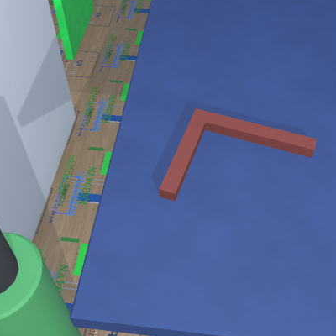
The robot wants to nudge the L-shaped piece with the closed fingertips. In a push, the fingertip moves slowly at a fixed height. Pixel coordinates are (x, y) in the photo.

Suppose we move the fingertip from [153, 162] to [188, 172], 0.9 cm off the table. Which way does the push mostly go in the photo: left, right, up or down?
right

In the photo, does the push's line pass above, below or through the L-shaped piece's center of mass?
Below it

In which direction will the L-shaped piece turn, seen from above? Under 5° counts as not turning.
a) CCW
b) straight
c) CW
a
